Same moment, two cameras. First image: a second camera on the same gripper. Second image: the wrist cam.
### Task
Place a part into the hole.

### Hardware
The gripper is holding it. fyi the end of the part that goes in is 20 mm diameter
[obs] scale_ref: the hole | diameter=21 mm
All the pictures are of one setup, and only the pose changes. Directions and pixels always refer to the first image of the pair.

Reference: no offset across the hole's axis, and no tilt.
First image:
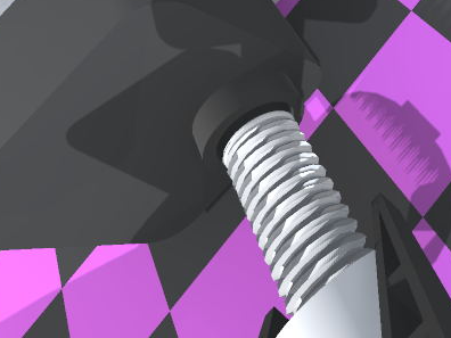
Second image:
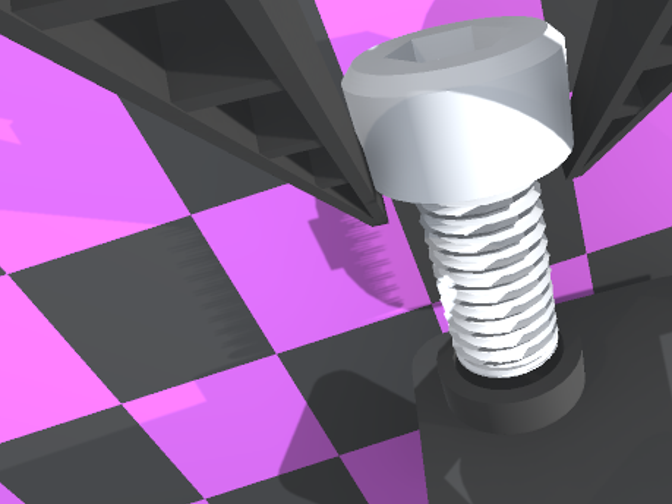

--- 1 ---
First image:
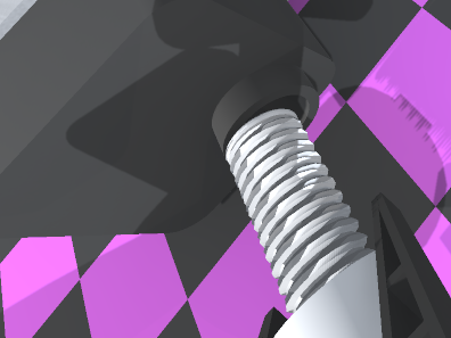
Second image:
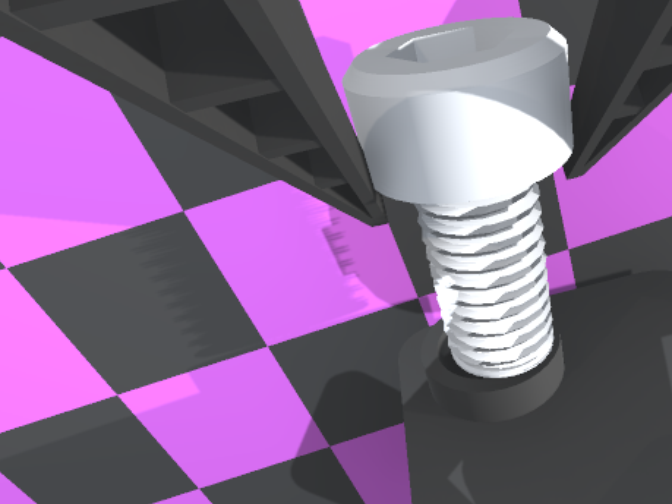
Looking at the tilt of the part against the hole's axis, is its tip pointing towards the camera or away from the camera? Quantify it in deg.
0 degrees
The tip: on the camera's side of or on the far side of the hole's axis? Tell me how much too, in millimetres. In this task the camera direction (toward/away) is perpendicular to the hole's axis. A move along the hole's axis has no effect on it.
Camera's side, 3 mm
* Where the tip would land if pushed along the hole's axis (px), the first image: x=258, y=128

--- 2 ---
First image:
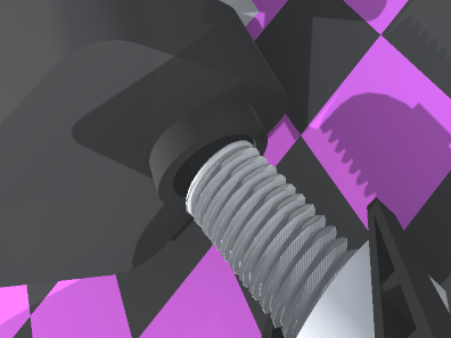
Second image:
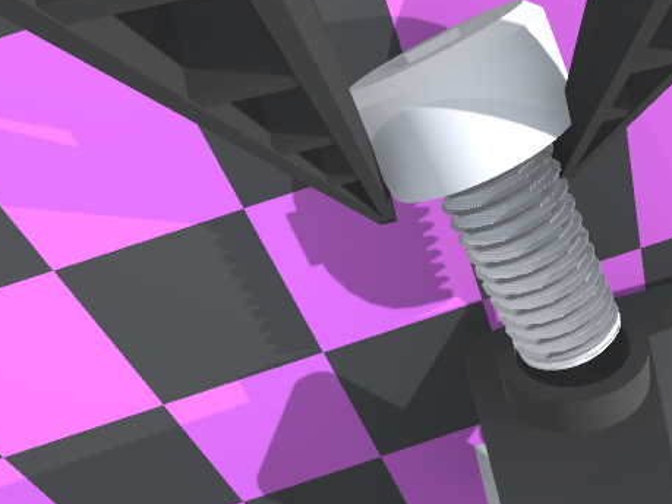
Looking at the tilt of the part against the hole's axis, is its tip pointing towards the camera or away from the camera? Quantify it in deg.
Away, 2 degrees
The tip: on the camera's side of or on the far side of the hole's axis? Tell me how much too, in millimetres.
0 mm
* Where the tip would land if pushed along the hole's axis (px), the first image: x=216, y=165

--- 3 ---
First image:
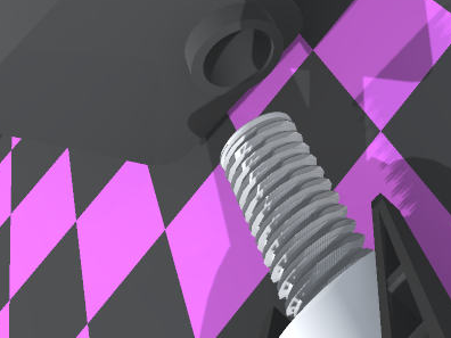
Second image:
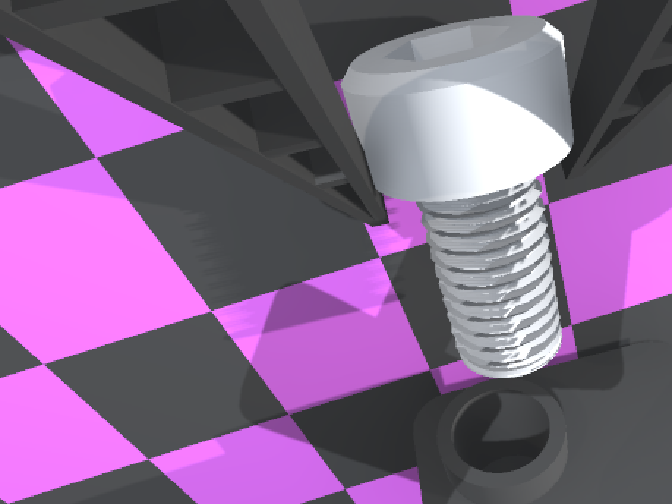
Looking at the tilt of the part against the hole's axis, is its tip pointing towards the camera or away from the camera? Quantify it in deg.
Towards, 6 degrees
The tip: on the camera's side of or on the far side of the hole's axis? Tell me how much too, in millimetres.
Far side, 3 mm
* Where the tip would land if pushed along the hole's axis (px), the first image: x=227, y=71
